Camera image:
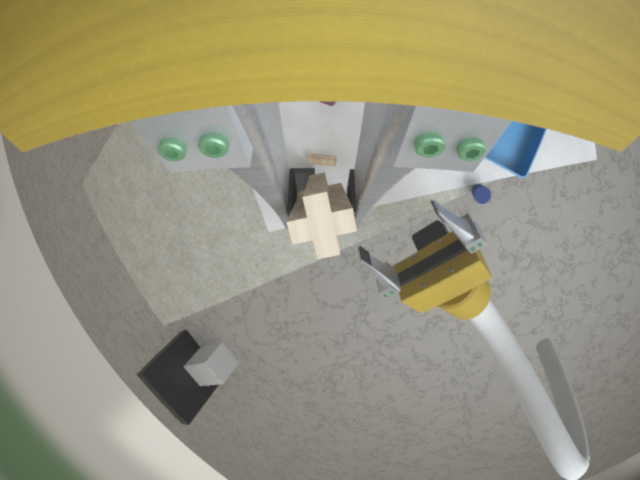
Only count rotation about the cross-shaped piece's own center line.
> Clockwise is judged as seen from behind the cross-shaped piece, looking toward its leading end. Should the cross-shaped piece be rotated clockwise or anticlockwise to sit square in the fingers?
Clockwise

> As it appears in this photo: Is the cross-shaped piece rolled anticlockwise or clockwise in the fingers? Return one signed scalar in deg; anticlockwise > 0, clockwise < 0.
12

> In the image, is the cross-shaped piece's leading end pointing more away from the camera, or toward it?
Away
